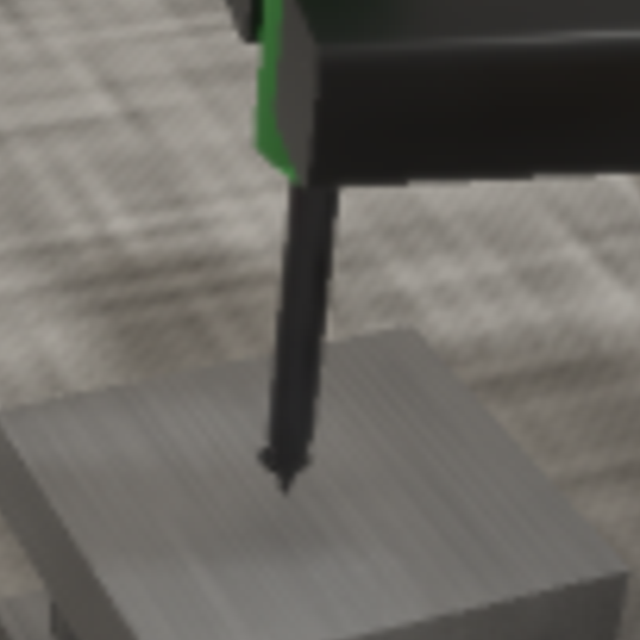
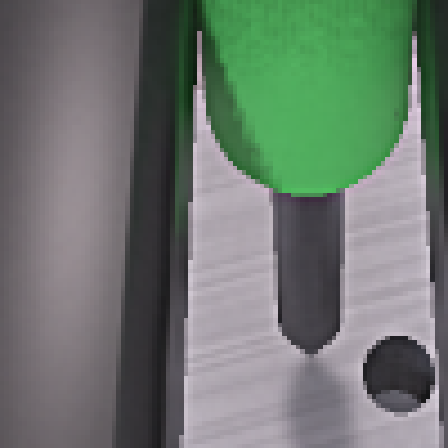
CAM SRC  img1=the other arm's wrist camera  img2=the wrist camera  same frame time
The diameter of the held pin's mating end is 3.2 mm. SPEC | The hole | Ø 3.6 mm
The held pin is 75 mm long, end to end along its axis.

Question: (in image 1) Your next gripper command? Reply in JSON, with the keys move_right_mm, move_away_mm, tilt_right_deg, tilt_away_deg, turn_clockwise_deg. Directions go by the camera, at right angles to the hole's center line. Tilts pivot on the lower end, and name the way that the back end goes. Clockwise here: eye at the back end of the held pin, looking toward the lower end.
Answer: {"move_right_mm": -0.3, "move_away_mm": 4.5, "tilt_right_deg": 0, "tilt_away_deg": 0, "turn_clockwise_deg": 0}
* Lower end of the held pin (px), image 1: (284, 491)
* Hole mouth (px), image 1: (283, 458)
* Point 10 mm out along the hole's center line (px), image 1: (295, 338)
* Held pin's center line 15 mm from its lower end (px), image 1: (303, 306)
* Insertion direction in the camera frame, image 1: [-0.02, 0.79, 0.62]
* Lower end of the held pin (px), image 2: (310, 351)
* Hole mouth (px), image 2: (398, 374)
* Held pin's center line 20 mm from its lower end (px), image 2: (308, 172)
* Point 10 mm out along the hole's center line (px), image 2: (405, 293)
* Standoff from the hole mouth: 0.5 mm
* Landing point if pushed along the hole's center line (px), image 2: (310, 355)
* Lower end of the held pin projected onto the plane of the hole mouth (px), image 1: (284, 497)
